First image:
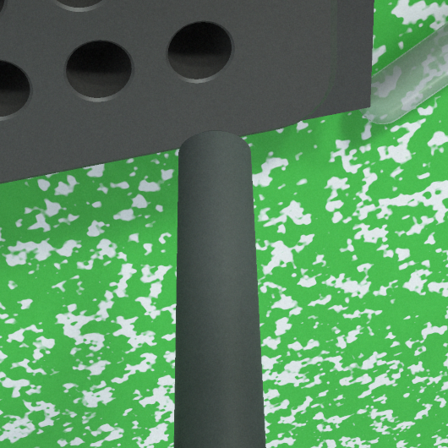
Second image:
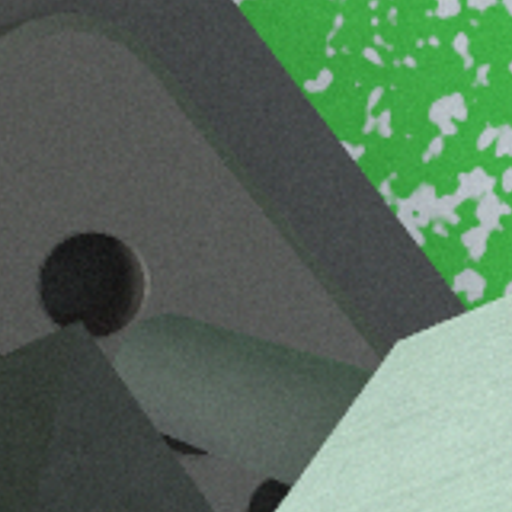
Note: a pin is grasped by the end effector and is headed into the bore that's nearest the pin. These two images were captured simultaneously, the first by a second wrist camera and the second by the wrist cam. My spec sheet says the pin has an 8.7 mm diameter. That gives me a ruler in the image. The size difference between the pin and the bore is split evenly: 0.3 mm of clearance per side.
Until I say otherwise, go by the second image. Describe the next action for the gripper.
Swing the pin's rear end 17° to the left, pivoting on its leading end. Shift the pin 0.0008 m to the left and 0.0031 m toward the top of the picture. Then slide it straight in.
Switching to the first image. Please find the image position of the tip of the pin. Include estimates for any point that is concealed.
(214, 150)
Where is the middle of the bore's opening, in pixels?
(200, 52)
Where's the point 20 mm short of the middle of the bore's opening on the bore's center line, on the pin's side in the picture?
(230, 131)
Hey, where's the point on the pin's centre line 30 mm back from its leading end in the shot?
(218, 385)
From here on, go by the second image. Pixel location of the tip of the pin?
(160, 370)
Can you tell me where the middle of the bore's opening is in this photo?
(93, 286)
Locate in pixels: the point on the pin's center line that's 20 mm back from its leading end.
(311, 422)
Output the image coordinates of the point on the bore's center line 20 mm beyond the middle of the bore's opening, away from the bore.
(136, 319)
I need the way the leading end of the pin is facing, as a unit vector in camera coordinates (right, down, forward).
[-0.58, -0.22, 0.78]
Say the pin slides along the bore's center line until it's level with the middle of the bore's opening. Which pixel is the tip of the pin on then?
(103, 320)
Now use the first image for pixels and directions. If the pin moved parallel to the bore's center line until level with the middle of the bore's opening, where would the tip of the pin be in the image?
(179, 48)
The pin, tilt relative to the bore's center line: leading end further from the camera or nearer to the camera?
nearer
